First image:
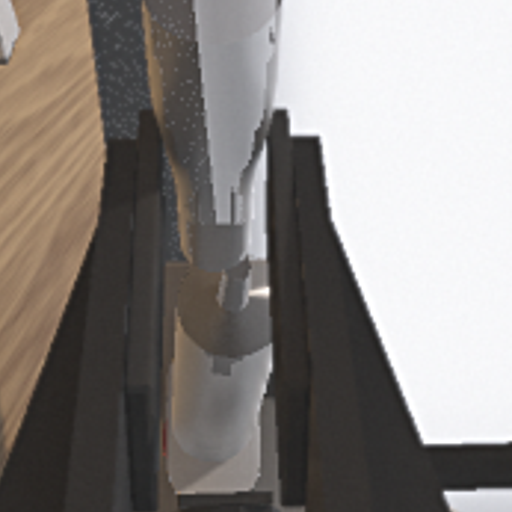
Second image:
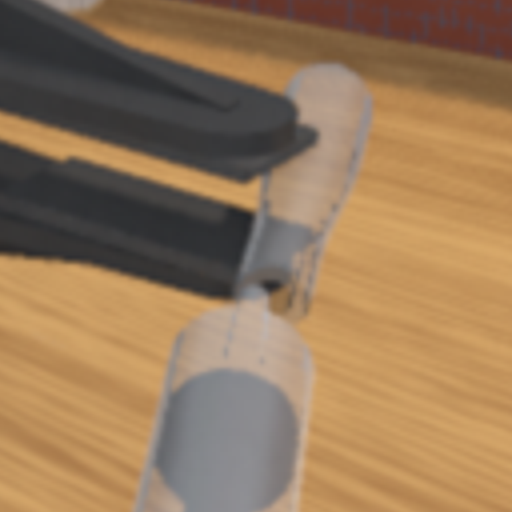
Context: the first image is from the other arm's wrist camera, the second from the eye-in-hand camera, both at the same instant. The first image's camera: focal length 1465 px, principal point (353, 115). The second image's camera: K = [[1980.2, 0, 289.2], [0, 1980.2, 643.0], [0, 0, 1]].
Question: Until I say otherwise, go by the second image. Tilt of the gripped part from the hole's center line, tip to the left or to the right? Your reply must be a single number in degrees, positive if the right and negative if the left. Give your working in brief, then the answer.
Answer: Tip at (253, 299)
30 mm back along its center line: (228, 441)
If it were straight, that would be at (214, 429)
The difference has a component of 17.4 px to the right
At about 9.84 px/mm, that's 17.4 / 9.84 = 1.8 mm
Its rear end leans asin(1.8 / 30) = 3° that way, so its tip points to the left
So: -3
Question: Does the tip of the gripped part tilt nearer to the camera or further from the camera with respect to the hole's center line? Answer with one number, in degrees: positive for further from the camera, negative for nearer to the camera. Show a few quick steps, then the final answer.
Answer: If it were straight, the gripped part would be seen about 27° from end-on
It's seen about 29° from end-on
Its rear end leans 29 - 27 = 2° further from the camera, so its tip points nearer to the camera
So: -2
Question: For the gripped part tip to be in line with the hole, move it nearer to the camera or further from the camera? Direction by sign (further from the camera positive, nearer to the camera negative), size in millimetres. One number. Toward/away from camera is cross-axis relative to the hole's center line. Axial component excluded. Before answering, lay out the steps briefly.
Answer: The second image: tip at (253, 299), hole at (272, 299)
The first image: tip at (238, 267), hole at (215, 240)
Let g be the gap along the axis, d the offset away from the second image's camera, and s the offset to the right in the second image
s ≈ -2.0 mm
In the second image it looks 0.7 mm out along the axis: 0.45 g + 0.89 d + 0.01 s = 0.7
In the first image it looks 2.9 mm across the axis (right is positive): -0.97 d - 0.24 s = 2.9
Solving: g = 6.5 mm, d = -2.5 mm
So: 2.5
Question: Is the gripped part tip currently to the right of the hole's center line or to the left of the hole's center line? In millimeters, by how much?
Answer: left, 2.0 mm
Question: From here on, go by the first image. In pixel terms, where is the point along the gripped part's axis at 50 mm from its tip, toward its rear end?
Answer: (222, 365)
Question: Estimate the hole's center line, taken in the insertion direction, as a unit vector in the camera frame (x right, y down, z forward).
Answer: [0.08, -0.46, -0.89]
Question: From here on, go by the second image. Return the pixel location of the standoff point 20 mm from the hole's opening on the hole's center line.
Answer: (248, 379)
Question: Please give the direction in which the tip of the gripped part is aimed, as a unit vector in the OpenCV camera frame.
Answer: [0.07, -0.62, 0.78]
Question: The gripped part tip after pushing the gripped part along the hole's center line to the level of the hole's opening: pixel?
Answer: (260, 275)
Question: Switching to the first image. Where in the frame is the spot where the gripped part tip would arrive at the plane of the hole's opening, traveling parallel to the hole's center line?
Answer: (238, 249)
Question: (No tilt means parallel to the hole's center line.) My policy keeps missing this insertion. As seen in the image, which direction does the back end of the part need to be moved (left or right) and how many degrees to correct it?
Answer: Right, 2 degrees
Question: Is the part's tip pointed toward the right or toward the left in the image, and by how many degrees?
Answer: Toward the right, 2°
